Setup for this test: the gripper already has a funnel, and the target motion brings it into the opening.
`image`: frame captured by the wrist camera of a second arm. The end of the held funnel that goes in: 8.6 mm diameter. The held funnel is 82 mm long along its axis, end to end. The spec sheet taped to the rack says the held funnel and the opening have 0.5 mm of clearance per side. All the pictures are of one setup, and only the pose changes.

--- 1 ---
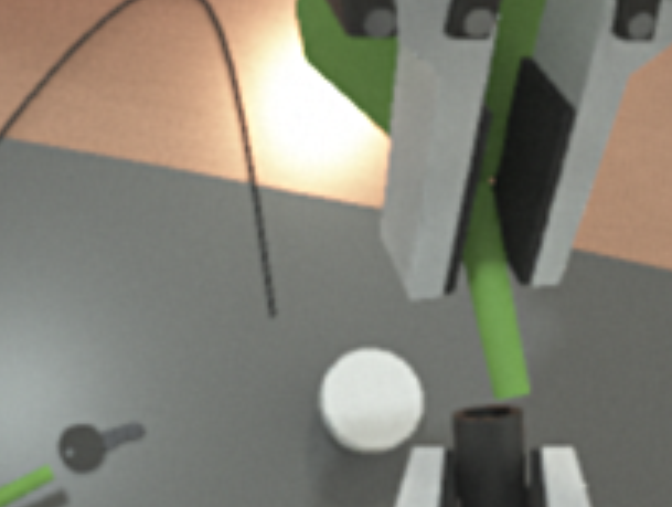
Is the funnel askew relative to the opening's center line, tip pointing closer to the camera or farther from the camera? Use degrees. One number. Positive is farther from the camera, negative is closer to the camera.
-9.6
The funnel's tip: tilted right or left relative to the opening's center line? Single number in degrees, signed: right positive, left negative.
8.0
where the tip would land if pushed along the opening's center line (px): [513, 411]

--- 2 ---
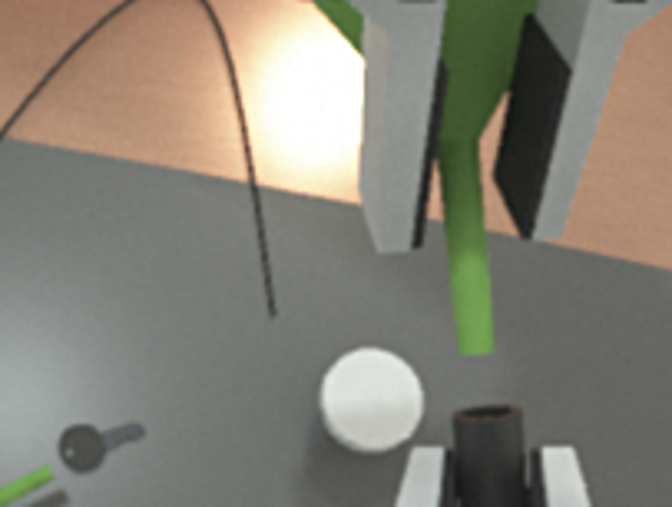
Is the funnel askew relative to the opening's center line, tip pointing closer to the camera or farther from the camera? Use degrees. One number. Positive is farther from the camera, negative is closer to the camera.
-3.6
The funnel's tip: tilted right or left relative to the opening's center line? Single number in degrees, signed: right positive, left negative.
1.4
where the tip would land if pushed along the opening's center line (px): [480, 407]

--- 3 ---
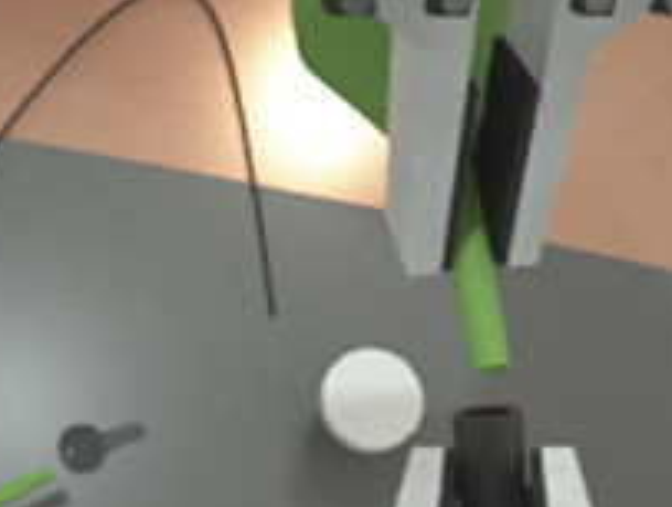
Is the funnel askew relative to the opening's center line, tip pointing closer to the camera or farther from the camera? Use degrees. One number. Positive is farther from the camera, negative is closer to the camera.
-22.4
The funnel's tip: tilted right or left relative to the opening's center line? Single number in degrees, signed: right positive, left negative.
7.6
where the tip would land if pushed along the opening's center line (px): [495, 418]

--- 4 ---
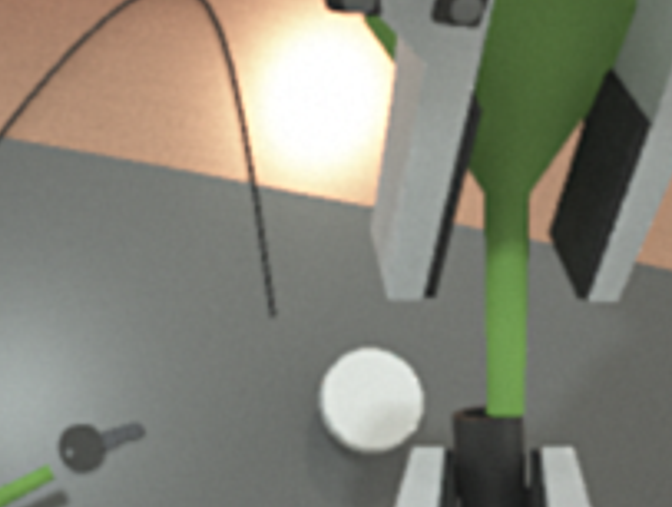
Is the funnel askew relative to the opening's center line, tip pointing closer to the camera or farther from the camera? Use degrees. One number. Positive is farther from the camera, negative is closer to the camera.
-1.3
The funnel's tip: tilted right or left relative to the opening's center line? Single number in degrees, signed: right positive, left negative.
-4.1
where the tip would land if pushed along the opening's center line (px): [505, 414]

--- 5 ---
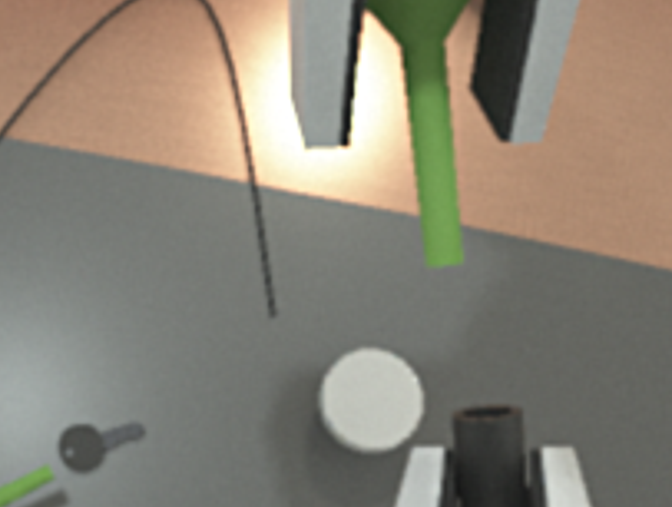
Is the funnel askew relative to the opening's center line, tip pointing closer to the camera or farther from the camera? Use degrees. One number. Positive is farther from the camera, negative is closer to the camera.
0.6
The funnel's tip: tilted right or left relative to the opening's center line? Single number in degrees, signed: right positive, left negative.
1.8
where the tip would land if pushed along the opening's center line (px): [455, 417]

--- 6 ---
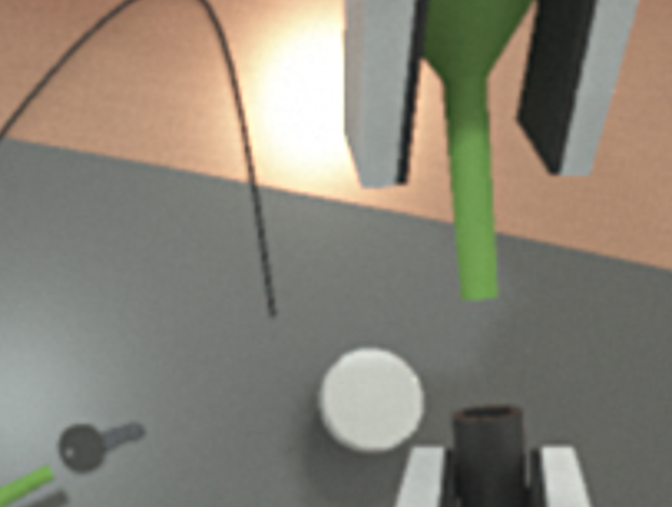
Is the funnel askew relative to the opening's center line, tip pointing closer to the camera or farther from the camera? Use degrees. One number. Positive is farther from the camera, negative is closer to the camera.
0.0
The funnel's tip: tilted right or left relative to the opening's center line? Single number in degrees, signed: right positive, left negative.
0.0
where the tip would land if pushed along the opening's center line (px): [487, 412]

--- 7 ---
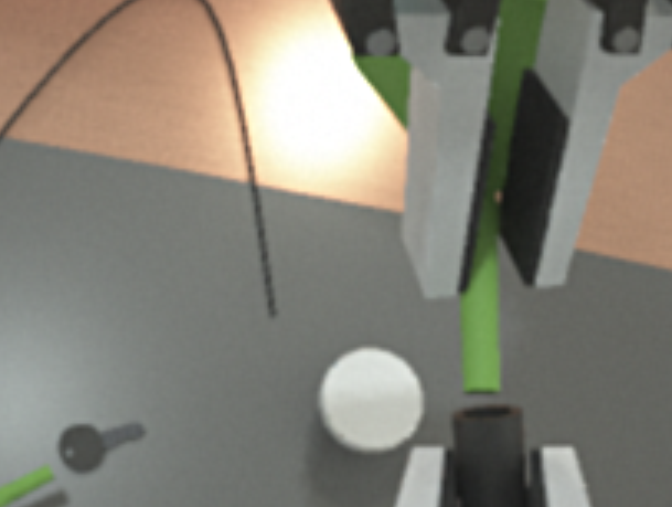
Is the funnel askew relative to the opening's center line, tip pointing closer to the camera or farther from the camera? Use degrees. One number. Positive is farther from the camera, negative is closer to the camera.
-20.5
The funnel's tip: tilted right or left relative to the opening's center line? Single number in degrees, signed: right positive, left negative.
-2.6
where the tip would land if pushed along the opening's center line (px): [482, 408]

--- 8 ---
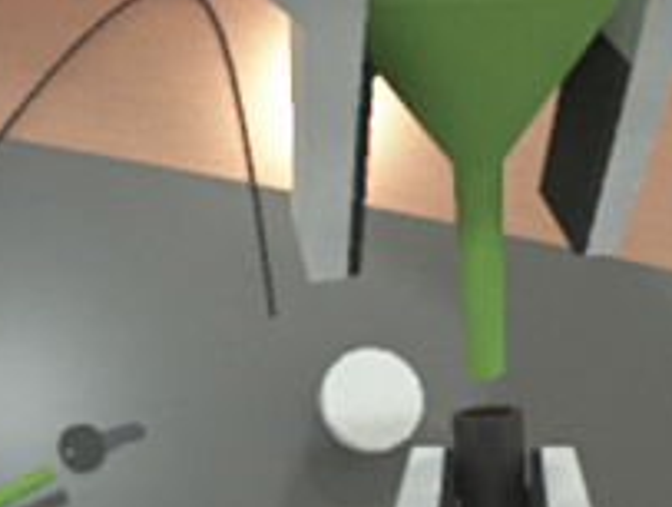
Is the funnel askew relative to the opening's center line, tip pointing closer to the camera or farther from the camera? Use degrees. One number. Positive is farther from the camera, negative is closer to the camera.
19.4
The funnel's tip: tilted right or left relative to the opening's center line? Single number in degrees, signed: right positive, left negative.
-1.7
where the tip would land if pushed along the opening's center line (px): [487, 412]
